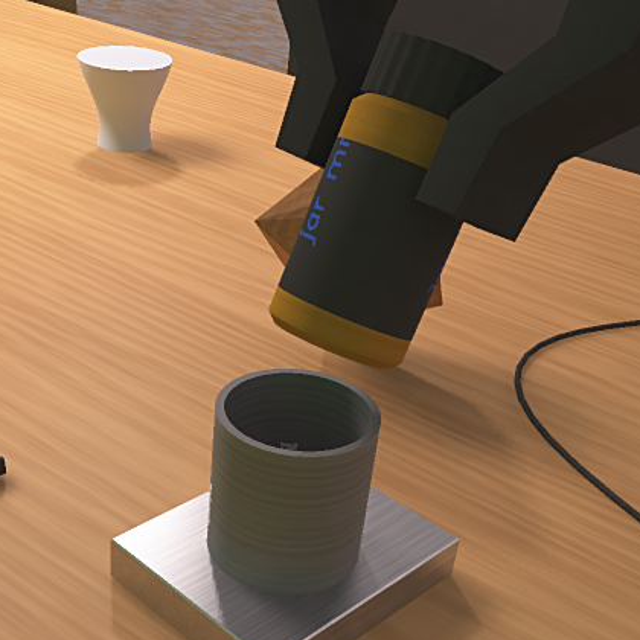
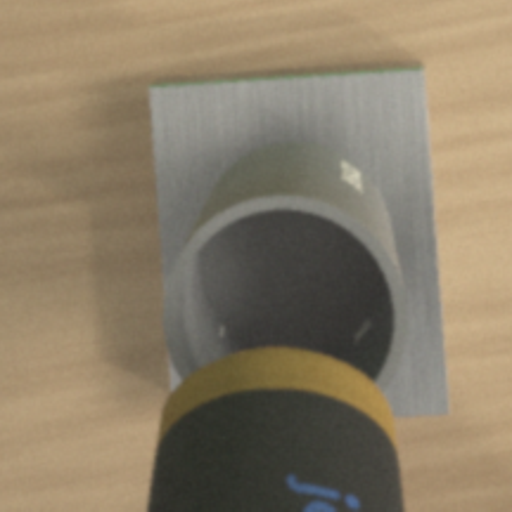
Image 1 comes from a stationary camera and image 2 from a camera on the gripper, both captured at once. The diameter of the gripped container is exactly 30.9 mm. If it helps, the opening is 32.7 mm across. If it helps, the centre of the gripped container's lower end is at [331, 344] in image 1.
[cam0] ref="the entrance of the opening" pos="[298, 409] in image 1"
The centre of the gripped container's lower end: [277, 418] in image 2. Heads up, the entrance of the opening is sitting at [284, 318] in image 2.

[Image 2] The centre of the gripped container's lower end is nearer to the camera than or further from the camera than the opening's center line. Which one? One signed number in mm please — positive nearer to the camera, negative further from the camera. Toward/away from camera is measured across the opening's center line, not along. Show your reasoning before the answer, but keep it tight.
Image 2: leading end at [277, 418], opening at [284, 318]
Image 1: leading end at [331, 344], opening at [298, 409]
Let g be the gap along the axis, d the offset away from image 2's camera, and s the offset to the right in image 2
s ≈ 0.7 mm
In image 2 it looks 12.4 mm out along the axis: 0.38 g + 0.92 d - 0.01 s = 12.4
In image 1 it looks 14.8 mm out along the axis: 0.85 g + 0.32 d + 0.41 s = 14.8
Solving: g = 14.2 mm, d = 7.6 mm
Final answer: -7.6
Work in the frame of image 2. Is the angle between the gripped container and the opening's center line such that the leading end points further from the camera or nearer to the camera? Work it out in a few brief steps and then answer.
Leading end at [277, 418]
10 mm back along its center line: [276, 491]
If it were straight, that would be at [272, 460]
The difference has a component of 34.4 px further from the camera
At about 8.09 px/mm, that's 34.4 / 8.09 = 4.3 mm
Its tail end leans asin(4.3 / 10) = 25° that way, so its leading end points nearer to the camera
Final answer: Nearer
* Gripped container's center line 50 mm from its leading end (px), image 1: [425, 119]
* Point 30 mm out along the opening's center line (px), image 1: [312, 284]
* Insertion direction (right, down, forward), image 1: [-0.07, 0.83, 0.56]
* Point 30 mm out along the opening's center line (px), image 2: [270, 424]
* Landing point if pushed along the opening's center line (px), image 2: [283, 369]
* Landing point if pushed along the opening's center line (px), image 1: [324, 400]
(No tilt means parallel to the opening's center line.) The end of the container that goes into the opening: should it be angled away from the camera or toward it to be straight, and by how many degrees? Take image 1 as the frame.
Away from the camera, 21°
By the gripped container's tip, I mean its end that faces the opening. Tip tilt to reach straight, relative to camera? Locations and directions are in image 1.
21° away from the camera.
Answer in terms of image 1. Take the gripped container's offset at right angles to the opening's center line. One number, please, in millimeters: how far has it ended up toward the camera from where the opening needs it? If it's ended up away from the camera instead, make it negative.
-5.3 mm
